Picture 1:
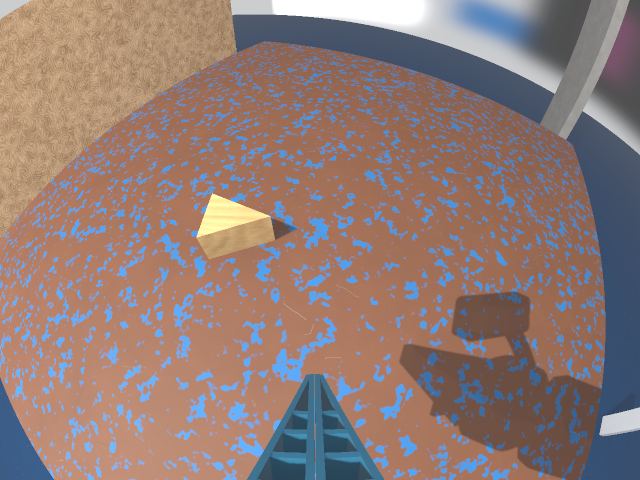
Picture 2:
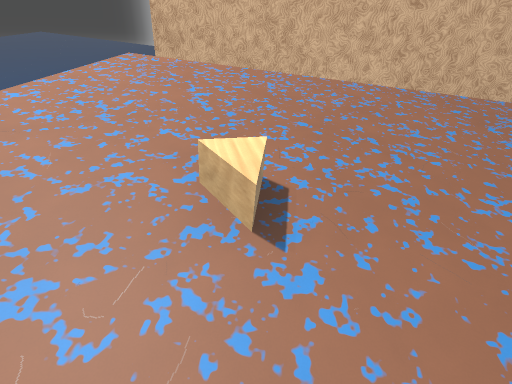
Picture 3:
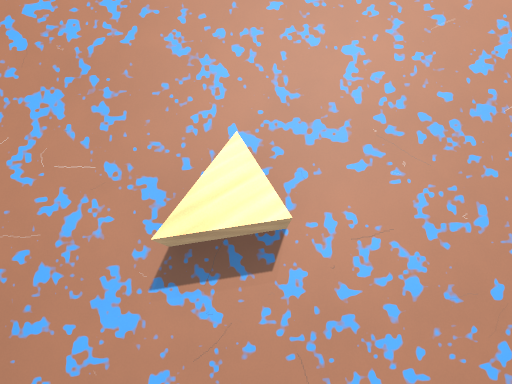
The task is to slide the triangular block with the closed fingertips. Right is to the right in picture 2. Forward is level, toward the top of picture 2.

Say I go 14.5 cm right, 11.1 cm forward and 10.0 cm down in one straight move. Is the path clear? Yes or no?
No
